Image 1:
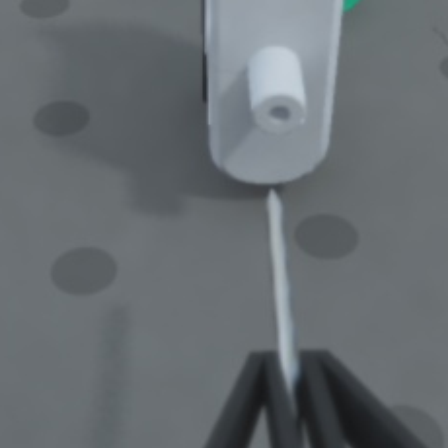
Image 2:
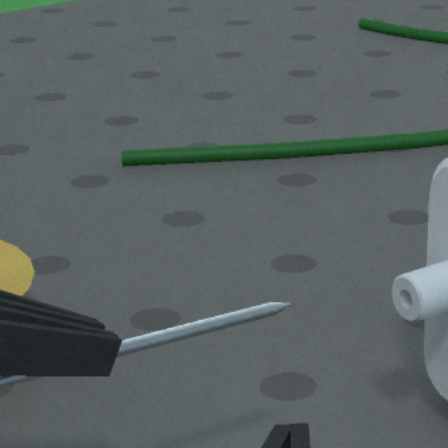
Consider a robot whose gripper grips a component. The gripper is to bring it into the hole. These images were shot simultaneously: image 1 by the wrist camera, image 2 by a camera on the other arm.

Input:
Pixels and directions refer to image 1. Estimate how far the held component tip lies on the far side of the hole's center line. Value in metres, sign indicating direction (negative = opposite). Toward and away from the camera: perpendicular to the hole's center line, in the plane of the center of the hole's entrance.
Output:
-0.0043
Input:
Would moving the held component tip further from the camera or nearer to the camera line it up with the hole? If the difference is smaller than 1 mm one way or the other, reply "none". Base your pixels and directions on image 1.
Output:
further
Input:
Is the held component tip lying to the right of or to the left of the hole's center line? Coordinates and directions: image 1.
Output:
left
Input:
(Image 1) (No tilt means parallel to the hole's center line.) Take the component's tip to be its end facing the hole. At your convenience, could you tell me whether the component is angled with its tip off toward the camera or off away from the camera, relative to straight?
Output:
Away
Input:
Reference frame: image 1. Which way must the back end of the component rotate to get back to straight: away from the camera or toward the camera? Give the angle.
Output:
Away from the camera, 2°
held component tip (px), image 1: (272, 190)
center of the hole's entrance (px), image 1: (279, 114)
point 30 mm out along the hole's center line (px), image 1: (297, 262)
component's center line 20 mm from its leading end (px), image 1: (282, 302)
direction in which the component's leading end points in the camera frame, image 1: [-0.02, -0.67, 0.74]
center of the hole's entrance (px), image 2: (405, 299)
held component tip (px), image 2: (290, 304)
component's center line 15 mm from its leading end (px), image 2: (205, 326)
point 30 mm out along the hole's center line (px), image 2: (250, 350)
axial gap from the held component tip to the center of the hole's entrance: 0.0208 m
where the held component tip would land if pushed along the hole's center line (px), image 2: (395, 271)
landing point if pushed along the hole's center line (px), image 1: (262, 93)
